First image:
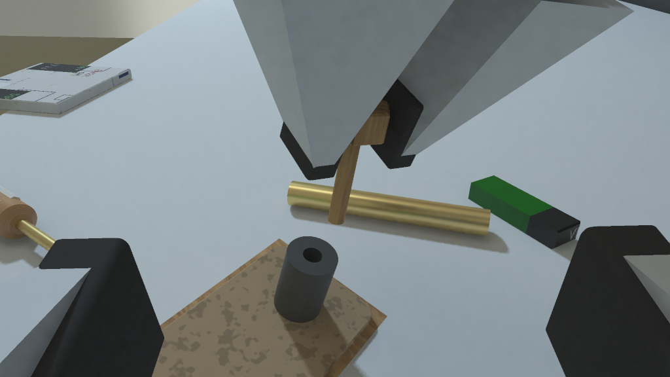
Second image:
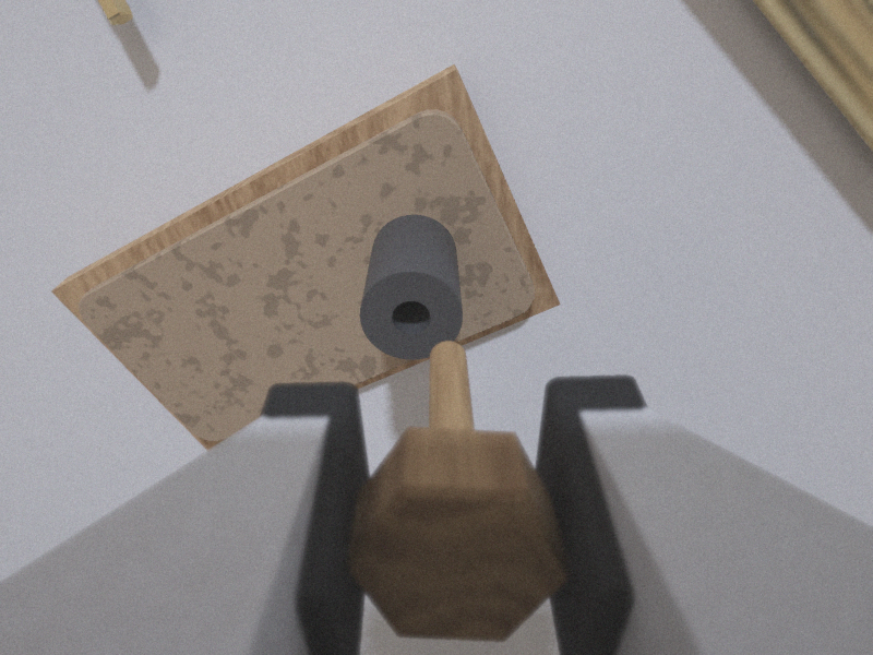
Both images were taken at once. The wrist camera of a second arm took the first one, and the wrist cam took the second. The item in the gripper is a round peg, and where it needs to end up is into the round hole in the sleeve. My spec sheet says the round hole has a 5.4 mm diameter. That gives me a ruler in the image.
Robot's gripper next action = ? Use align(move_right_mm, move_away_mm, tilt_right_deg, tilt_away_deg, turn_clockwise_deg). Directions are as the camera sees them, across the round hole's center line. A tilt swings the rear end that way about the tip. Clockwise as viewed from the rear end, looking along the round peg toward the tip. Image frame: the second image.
align(-4.8, 1.1, 1, 9, 0)
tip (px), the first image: (335, 220)
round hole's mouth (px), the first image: (312, 255)
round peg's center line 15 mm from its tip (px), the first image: (346, 170)
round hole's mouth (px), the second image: (411, 317)
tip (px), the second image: (448, 357)
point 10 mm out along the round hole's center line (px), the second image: (409, 359)
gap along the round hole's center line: 11 mm
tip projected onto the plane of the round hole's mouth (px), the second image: (445, 311)
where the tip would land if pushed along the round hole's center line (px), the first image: (326, 249)
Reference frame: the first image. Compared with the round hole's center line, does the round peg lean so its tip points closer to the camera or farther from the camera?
closer
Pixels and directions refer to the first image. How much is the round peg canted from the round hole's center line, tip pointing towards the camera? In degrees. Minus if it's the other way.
+6
